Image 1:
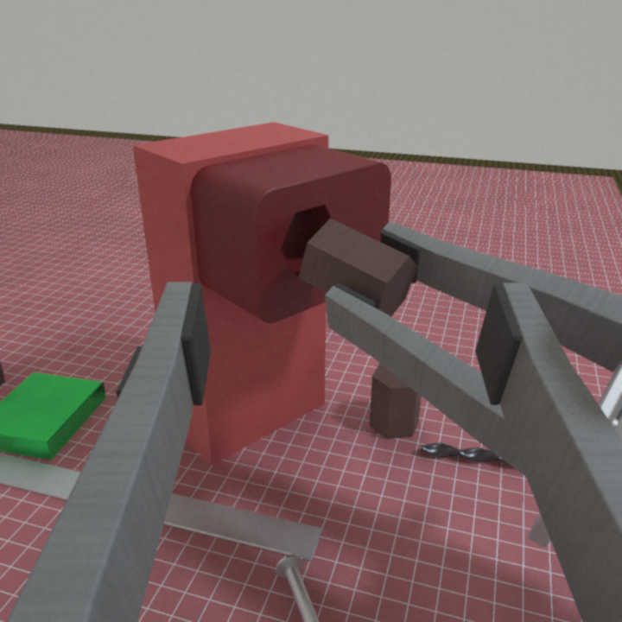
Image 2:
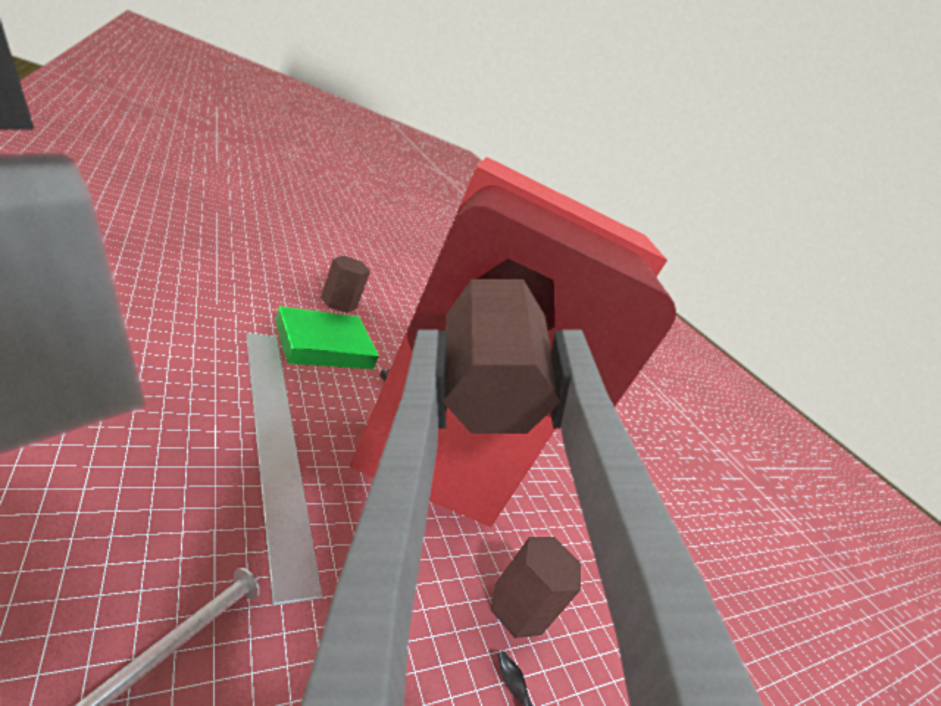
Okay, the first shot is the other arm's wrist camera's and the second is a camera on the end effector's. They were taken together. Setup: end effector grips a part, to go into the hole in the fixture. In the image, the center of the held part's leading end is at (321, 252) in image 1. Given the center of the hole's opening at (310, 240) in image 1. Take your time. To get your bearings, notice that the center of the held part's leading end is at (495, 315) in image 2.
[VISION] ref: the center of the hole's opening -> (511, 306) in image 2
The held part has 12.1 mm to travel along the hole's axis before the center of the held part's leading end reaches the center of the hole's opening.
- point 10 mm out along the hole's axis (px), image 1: (326, 247)
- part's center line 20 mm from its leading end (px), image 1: (362, 273)
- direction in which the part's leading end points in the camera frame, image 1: [-0.80, -0.45, 0.40]
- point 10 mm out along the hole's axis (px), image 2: (509, 317)
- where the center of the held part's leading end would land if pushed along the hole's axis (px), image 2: (498, 301)
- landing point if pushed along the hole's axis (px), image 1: (301, 244)
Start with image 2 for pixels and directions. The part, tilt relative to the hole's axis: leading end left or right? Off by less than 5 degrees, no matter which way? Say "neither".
left
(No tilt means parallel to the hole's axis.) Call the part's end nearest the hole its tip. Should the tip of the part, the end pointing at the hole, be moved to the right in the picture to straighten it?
Yes
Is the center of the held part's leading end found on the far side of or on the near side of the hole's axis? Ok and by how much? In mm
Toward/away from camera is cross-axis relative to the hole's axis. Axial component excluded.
0.9 mm to the near side
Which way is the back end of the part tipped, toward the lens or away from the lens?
Away from the lens
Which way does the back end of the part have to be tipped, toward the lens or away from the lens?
Toward the lens
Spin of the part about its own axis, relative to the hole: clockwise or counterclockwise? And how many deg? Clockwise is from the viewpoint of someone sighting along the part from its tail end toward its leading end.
23 degrees counterclockwise
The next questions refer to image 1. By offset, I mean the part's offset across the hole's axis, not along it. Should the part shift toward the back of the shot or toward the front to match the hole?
Toward the back
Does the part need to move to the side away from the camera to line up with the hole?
Yes
